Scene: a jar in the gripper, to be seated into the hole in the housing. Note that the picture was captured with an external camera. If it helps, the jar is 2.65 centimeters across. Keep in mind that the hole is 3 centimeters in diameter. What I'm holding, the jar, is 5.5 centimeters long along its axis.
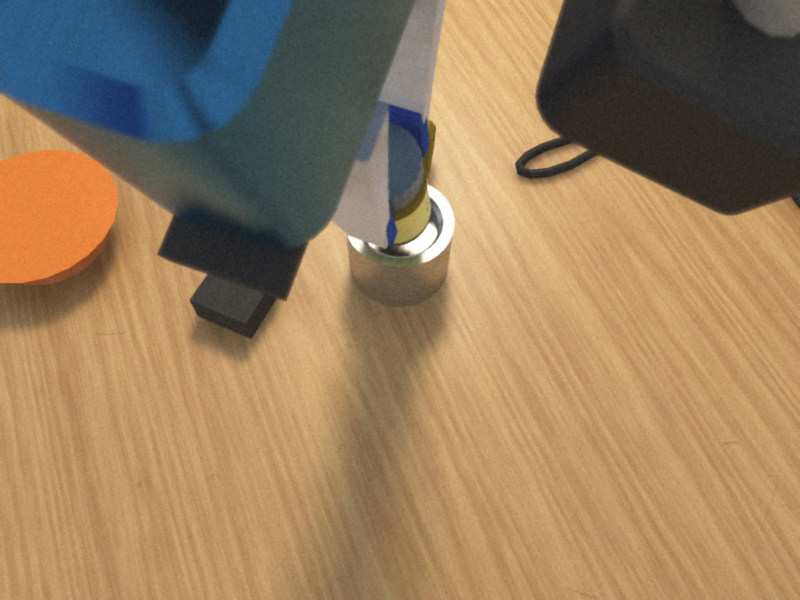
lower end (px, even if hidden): [396, 213]
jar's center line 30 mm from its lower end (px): [388, 188]
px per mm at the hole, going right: 2.6
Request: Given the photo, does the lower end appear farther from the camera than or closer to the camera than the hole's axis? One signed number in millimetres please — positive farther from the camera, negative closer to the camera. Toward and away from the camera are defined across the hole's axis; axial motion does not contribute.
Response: 0.5
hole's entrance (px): [399, 220]
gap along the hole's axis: 4.1 mm
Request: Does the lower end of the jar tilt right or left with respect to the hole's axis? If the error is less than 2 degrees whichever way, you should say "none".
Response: right
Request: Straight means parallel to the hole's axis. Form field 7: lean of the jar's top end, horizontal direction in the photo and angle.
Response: Left, 5.1°
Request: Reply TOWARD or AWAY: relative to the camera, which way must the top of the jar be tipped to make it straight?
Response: AWAY
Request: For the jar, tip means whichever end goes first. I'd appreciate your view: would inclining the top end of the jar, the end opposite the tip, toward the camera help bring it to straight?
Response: No
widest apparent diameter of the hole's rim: 78 px
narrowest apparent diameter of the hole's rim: 63 px
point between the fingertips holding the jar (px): [389, 186]
